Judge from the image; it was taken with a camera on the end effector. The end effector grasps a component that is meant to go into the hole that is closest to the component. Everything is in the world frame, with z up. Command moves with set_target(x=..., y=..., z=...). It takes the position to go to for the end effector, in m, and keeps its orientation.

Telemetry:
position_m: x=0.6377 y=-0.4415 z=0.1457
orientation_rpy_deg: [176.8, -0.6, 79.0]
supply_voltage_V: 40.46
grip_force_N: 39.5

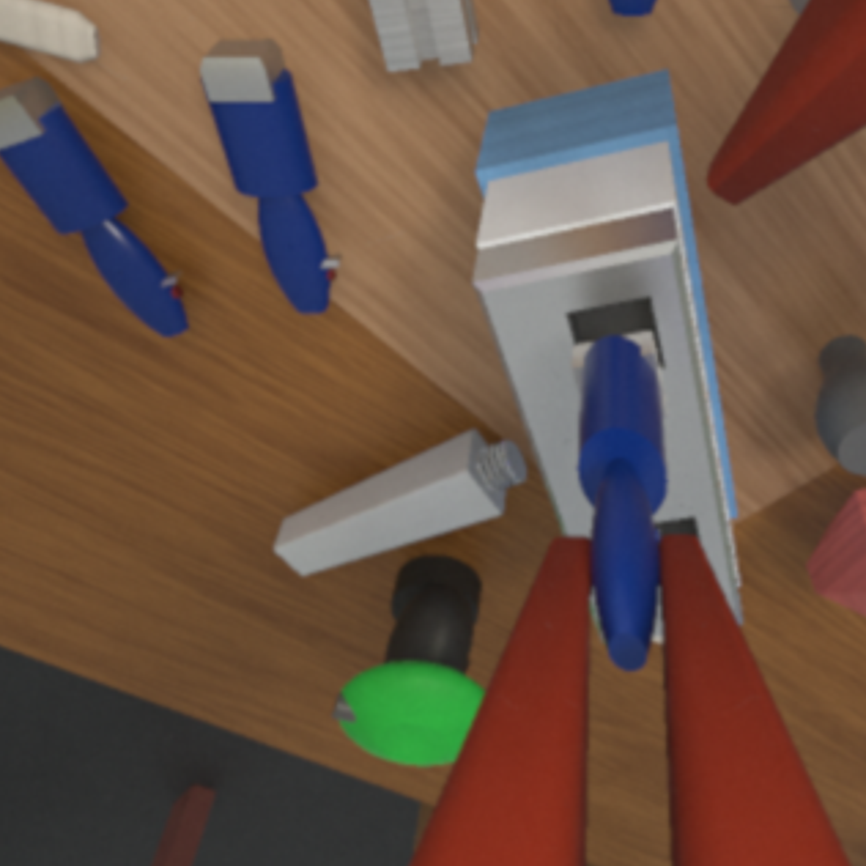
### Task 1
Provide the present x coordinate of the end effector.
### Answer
0.6377
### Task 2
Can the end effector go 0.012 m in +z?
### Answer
set_target(x=0.6377, y=-0.4415, z=0.1577)
